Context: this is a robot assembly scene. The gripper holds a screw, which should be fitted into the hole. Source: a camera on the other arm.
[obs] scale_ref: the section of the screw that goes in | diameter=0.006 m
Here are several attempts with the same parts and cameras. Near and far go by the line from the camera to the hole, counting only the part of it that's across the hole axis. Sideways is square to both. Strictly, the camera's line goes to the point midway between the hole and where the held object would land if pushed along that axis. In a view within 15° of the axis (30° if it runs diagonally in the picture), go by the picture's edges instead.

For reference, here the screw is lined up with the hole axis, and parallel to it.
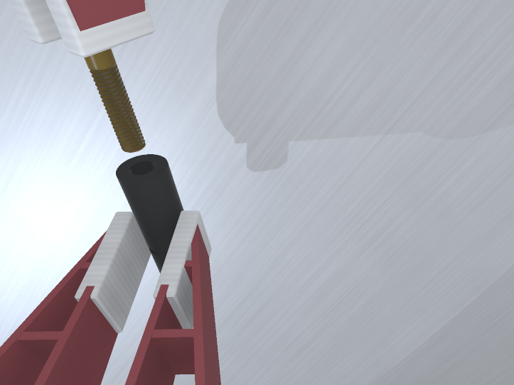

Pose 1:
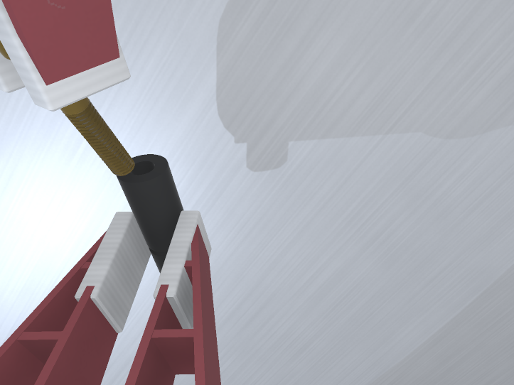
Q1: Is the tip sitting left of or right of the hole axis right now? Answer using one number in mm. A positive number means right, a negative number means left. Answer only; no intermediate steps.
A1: -4.2

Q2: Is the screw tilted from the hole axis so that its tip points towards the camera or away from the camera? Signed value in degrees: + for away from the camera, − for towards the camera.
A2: 13

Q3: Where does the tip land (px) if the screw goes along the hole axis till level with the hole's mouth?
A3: (127, 175)

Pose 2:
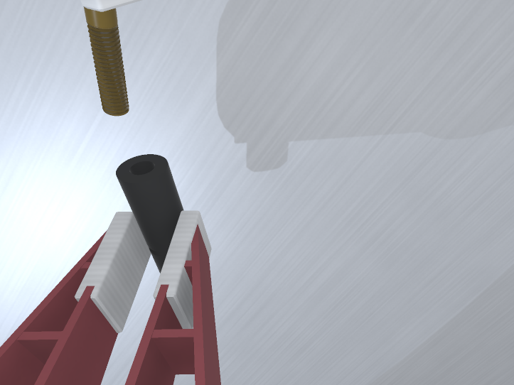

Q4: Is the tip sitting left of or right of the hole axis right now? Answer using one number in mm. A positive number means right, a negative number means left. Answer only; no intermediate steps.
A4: -0.7

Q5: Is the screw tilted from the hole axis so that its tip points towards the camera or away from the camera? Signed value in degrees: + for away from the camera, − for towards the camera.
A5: 11

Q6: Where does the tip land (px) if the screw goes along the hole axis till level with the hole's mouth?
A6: (137, 162)
